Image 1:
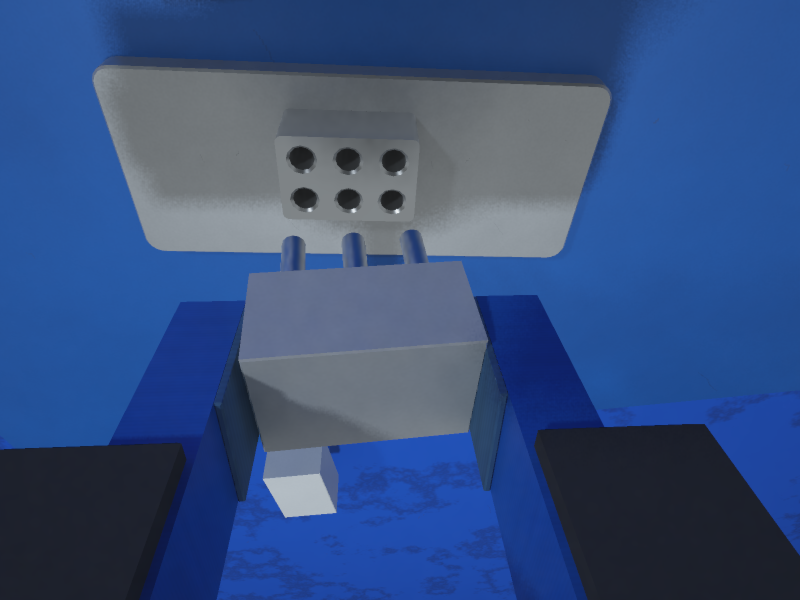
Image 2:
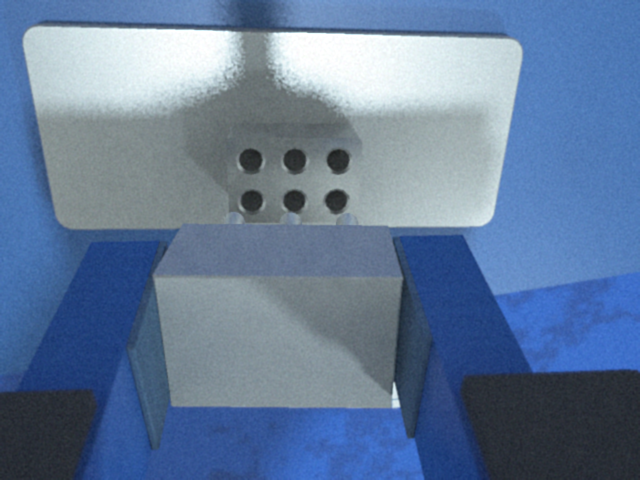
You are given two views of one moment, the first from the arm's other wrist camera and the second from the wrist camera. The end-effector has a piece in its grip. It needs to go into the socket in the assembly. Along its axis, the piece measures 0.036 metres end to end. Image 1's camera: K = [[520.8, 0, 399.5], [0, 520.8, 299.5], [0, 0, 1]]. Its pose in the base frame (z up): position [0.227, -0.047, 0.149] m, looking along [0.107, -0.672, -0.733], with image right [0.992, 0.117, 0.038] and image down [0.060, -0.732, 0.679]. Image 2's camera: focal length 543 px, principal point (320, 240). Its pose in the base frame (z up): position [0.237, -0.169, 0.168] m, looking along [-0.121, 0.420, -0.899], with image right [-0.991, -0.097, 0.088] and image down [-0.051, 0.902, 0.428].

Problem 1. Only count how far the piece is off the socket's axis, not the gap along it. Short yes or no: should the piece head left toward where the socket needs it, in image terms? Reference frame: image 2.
No
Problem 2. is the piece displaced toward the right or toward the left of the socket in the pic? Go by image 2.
toward the left
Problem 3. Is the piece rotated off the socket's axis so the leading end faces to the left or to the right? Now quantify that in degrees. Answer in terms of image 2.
right, 5 degrees
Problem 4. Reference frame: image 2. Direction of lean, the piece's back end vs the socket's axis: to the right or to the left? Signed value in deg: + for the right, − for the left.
-5
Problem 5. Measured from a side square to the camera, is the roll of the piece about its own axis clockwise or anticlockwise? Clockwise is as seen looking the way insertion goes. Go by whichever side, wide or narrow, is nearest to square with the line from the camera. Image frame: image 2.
anticlockwise
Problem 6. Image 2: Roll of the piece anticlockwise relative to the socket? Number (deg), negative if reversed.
1
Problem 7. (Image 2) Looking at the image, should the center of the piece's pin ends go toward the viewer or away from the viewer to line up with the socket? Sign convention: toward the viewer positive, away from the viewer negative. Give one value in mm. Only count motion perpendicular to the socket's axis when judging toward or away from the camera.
1.7
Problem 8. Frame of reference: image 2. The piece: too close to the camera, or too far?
Too far
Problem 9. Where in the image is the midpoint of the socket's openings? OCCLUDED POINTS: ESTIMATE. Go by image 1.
(348, 181)
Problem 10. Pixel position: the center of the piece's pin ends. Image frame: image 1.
(354, 264)
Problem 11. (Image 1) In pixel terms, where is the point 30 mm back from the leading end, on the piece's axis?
(365, 375)
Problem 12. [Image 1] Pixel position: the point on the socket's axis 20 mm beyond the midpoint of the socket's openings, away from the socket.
(345, 224)
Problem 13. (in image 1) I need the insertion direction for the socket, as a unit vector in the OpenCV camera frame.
[-0.04, -0.68, 0.73]
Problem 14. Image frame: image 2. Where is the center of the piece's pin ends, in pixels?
(290, 248)
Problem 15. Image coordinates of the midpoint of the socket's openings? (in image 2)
(294, 181)
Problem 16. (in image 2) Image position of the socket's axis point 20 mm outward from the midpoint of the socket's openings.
(298, 208)
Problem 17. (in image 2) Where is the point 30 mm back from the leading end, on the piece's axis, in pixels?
(281, 326)
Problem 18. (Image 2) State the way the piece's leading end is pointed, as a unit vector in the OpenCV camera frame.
[0.00, -0.42, 0.91]
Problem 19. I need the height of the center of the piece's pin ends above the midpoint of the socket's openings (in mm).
37.7 mm
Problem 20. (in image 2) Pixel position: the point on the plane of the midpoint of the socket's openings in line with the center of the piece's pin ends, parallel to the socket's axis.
(285, 188)
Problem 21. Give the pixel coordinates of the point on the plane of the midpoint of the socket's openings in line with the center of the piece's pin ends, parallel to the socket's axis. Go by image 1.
(357, 175)
